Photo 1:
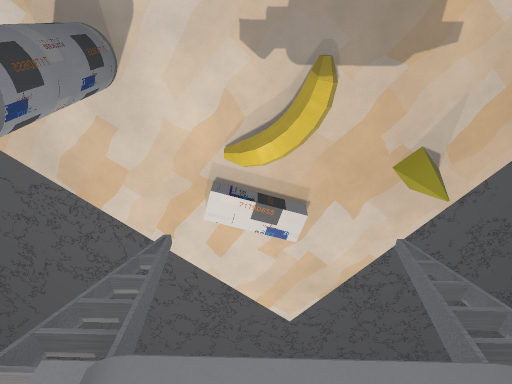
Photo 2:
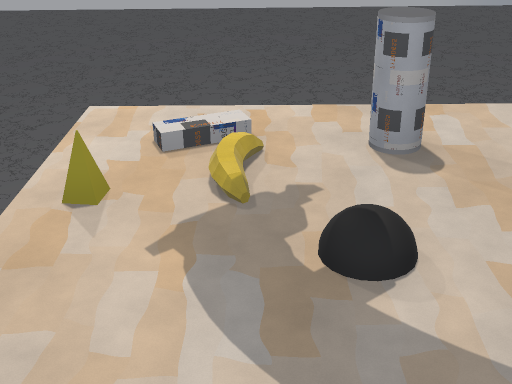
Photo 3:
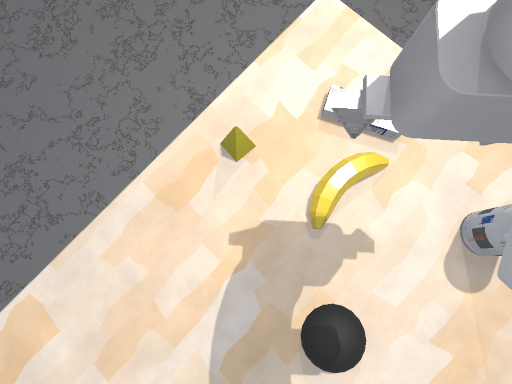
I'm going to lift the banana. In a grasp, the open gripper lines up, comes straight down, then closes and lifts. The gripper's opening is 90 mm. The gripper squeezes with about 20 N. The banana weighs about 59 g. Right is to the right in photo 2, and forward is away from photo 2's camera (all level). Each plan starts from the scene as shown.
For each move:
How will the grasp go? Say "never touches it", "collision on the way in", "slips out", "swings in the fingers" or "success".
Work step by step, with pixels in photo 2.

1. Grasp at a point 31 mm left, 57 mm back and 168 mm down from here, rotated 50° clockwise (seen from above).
Open fingertips: (161, 186) and (261, 194)
Their height above the table: 7 mm
Way in: clear.
The fingers overlap it by 11 mm from their tips.
They meet a corner or a slope.
That's too steep for friction to hold.
Answer: slips out

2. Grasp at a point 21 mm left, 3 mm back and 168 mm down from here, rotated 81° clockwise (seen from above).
Open fingertips: (192, 152) and (259, 178)
Their height above the table: 7 mm
Way in: clear.
The fingers overlap it by 20 mm from their tips.
Width at the pads: 40 mm
Once gripped, the pads press on it about 20° from head-on.
Weight: about 59 g
Center of mass: (232, 160), 6 mm horizontally from the middle of where it's gripped
The pads can hold that.
Answer: success
